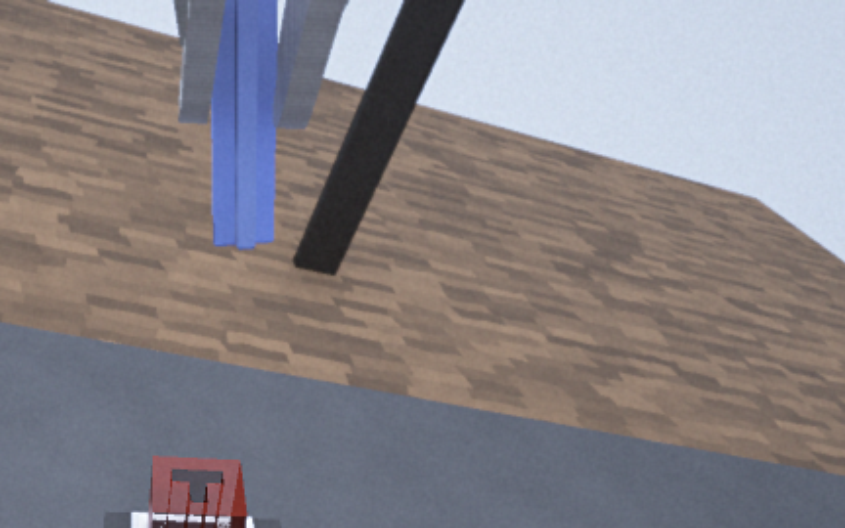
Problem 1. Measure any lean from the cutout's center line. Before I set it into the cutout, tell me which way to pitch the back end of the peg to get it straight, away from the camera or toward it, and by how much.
Toward the camera by 15°
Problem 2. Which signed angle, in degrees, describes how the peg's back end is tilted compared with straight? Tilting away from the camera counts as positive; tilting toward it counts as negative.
+15°
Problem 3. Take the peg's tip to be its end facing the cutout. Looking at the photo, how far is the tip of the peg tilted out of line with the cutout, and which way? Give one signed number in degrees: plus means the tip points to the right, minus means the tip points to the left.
9°
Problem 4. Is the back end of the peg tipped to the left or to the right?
left
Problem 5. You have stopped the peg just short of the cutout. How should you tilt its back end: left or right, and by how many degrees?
Right, 9°
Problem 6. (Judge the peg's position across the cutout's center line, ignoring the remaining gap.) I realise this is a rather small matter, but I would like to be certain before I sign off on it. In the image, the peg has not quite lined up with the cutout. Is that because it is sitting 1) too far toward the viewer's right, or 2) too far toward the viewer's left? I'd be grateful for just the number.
1
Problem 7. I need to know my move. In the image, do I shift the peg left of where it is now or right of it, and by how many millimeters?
Left of it, 2 mm
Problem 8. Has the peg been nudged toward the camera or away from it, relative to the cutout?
Away from it
